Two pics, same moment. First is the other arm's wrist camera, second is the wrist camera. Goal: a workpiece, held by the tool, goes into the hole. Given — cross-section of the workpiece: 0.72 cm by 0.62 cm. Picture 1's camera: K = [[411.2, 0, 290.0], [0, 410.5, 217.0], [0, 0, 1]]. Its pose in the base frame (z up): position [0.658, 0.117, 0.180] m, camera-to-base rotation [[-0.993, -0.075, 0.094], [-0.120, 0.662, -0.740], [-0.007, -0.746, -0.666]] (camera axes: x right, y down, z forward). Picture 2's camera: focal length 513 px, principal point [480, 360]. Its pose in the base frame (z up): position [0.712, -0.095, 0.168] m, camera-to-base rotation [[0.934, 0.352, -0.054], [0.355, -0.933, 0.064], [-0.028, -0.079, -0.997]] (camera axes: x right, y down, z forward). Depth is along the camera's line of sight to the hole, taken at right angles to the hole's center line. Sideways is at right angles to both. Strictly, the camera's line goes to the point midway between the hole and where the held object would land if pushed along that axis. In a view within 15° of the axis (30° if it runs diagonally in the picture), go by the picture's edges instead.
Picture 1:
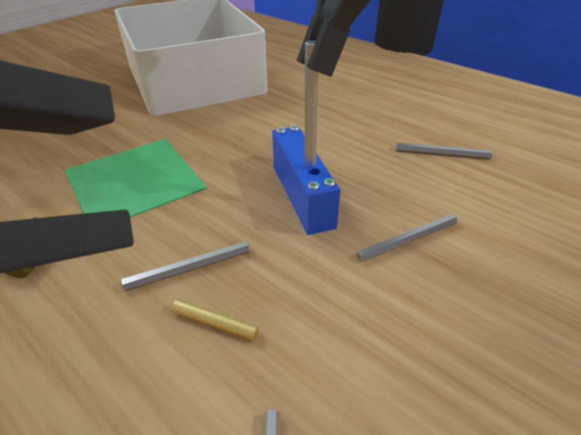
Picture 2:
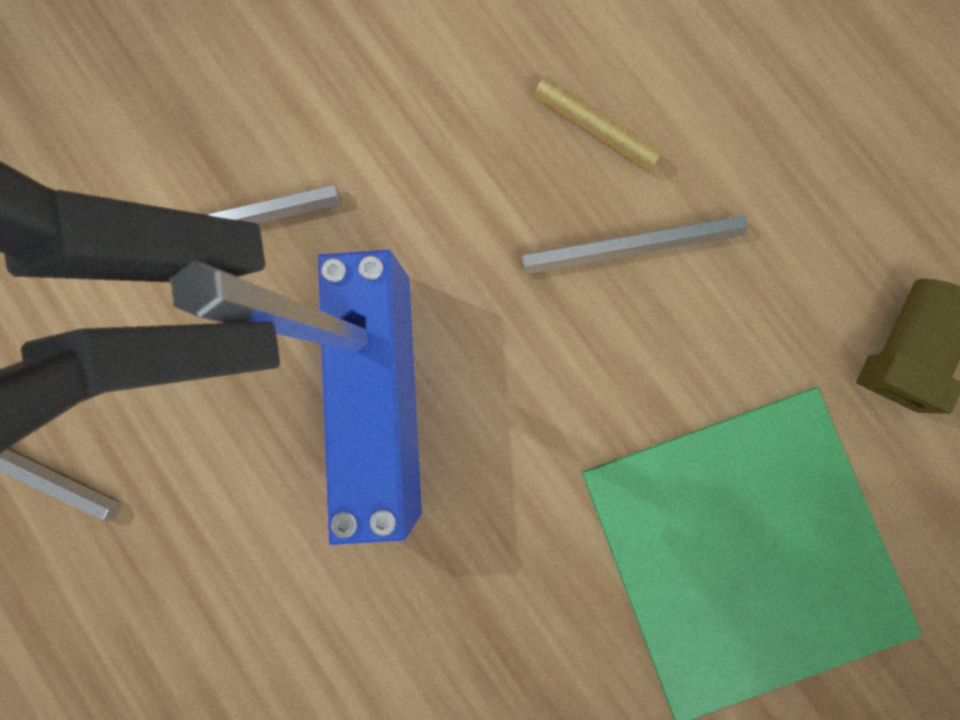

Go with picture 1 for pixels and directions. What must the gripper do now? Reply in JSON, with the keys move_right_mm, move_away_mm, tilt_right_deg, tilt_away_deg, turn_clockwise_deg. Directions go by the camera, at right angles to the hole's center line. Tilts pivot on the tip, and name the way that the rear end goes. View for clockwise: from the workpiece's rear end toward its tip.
{"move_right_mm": 2.6, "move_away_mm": -3.3, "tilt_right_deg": 1, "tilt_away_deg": -2, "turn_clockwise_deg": 4}
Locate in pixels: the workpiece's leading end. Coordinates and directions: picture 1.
[310, 164]
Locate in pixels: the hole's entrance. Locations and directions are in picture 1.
[314, 171]
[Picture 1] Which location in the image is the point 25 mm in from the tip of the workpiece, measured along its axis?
[310, 128]
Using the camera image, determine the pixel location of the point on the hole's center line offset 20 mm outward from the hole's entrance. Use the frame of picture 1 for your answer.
[315, 143]
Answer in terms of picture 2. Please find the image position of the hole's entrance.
[352, 324]
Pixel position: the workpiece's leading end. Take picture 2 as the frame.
[355, 338]
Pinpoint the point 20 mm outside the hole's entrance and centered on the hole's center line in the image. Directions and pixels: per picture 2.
[328, 311]
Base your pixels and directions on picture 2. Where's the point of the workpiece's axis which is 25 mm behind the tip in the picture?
[324, 328]
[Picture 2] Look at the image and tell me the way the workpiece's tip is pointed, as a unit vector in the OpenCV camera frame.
[0.03, 0.04, 1.00]
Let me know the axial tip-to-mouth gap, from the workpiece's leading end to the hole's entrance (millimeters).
2.4
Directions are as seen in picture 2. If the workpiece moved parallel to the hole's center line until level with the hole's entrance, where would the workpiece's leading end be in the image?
[358, 339]
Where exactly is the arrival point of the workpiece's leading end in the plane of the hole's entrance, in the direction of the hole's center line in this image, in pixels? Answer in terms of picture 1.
[310, 168]
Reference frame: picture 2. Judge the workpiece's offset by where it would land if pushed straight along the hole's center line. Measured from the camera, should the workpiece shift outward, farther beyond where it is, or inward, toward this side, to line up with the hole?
Outward
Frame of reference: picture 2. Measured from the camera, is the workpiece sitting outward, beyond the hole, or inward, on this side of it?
Inward
